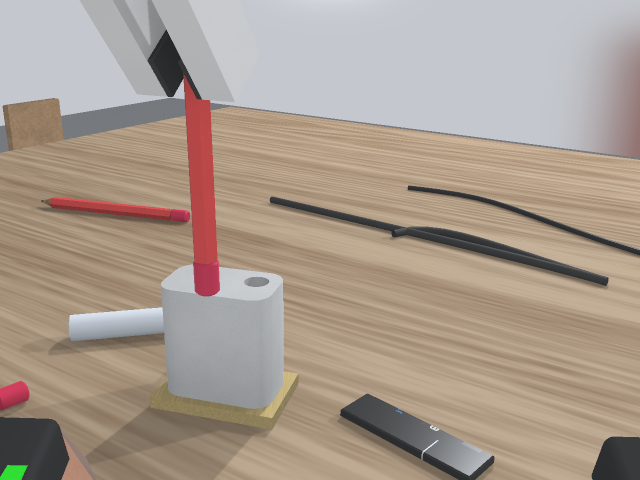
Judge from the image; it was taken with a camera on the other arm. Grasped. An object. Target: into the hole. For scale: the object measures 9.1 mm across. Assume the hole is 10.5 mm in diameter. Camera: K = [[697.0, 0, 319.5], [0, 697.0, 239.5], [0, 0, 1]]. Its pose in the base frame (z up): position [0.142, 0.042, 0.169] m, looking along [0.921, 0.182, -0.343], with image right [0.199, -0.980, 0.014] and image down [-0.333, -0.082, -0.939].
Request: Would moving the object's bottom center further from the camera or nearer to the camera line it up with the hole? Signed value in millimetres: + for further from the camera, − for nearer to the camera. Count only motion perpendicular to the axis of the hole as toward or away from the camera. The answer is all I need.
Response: 31
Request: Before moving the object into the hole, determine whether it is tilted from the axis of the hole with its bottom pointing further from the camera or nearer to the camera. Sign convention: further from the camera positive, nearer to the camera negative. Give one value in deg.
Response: 0
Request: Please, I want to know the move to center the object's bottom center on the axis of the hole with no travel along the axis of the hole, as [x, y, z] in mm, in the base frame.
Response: [35.9, -7.6, 0.0]
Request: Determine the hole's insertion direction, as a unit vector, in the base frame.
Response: [0.00, 0.00, -1.00]
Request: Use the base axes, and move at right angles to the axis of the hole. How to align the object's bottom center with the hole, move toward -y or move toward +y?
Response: -y
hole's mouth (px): (256, 281)
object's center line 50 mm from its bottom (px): (200, 156)
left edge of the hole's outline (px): (243, 282)
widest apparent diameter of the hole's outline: 26 px
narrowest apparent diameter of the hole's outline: 10 px
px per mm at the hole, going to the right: 2.4
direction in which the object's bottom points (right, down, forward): [-0.01, 0.94, 0.35]
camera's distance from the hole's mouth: 28.8 cm
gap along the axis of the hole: 10 mm
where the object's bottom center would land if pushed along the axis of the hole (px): (208, 317)
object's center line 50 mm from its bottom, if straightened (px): (201, 156)
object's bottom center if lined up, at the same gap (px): (256, 258)
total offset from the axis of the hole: 37 mm
